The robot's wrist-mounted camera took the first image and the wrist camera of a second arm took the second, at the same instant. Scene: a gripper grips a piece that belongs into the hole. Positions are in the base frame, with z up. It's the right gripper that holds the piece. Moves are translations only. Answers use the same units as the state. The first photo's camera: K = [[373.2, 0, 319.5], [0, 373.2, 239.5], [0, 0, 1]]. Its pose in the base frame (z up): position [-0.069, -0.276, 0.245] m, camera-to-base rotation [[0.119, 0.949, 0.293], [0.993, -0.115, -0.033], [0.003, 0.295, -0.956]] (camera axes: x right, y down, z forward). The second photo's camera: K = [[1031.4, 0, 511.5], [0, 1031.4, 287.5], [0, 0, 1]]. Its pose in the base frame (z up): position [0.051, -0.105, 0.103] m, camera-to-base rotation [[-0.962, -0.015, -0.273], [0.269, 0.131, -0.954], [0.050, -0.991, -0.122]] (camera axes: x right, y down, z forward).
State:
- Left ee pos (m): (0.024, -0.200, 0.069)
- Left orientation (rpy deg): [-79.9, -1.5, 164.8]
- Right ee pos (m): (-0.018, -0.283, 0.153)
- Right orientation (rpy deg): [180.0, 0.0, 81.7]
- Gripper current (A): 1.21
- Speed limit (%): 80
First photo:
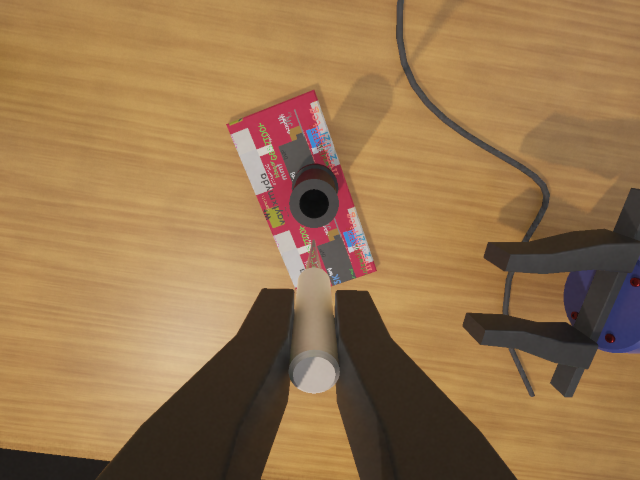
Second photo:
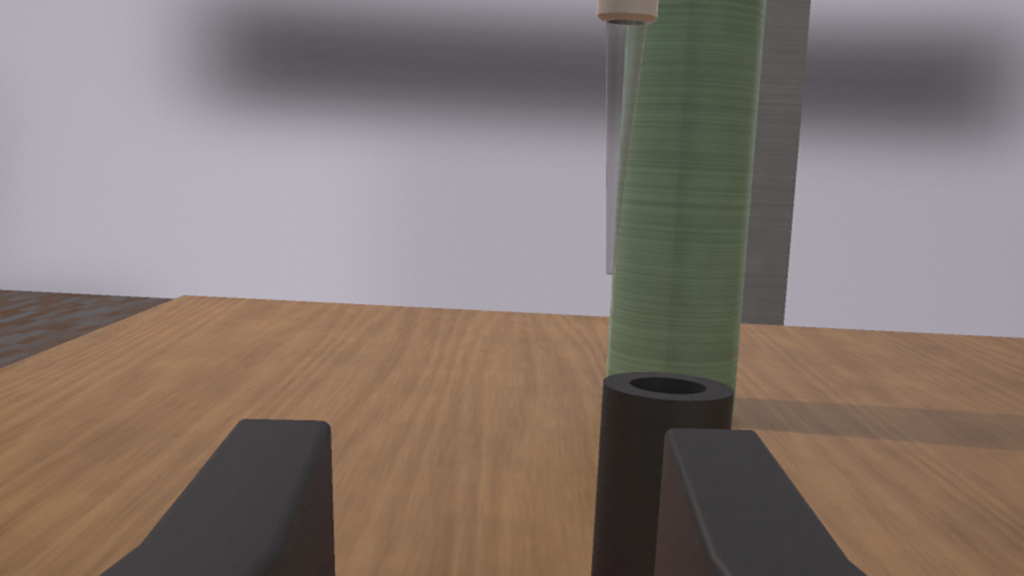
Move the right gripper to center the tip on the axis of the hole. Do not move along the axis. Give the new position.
(-0.031, -0.281, 0.153)
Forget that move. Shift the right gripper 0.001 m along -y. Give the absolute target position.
(-0.018, -0.284, 0.153)
